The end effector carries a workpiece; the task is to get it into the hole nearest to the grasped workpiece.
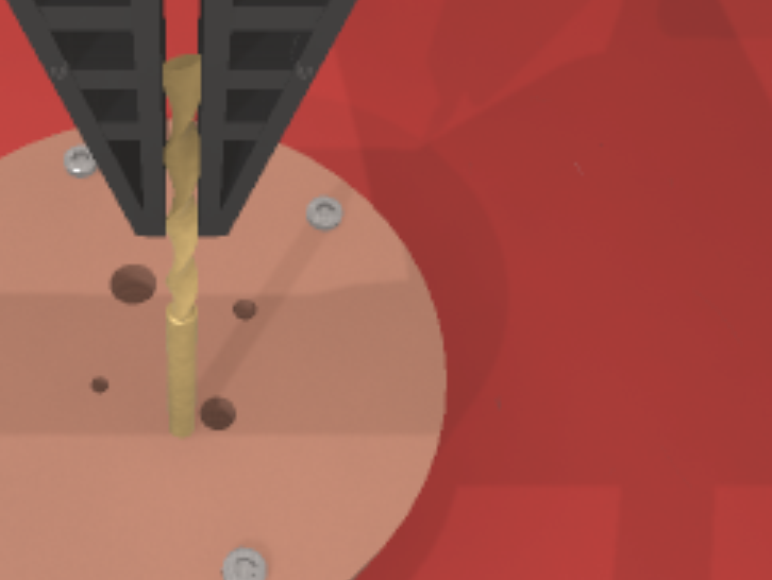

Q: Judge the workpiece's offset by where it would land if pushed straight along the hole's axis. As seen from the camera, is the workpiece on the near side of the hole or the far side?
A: near
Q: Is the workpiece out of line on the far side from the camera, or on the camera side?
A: On the camera side, 3 mm.
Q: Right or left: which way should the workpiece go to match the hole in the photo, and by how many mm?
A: Right, 5 mm
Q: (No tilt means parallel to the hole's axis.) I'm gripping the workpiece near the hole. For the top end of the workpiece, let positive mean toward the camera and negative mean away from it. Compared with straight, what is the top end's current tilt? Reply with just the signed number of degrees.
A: -7
